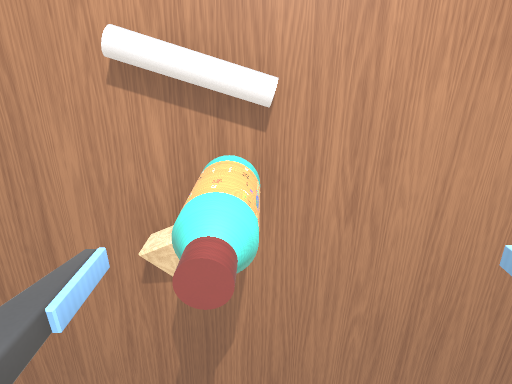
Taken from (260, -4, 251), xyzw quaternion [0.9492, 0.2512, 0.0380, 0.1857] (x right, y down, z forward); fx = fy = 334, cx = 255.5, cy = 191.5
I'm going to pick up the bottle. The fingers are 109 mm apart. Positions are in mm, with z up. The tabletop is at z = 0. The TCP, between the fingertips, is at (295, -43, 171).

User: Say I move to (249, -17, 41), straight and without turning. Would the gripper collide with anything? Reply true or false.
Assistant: false

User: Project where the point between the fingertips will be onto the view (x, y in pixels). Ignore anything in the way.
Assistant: (237, 68)

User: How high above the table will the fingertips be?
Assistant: 41 mm

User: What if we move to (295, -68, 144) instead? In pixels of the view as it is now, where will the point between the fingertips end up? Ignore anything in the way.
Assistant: (258, 264)

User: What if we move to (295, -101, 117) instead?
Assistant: (226, 282)

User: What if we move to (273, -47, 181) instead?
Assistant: (224, 250)
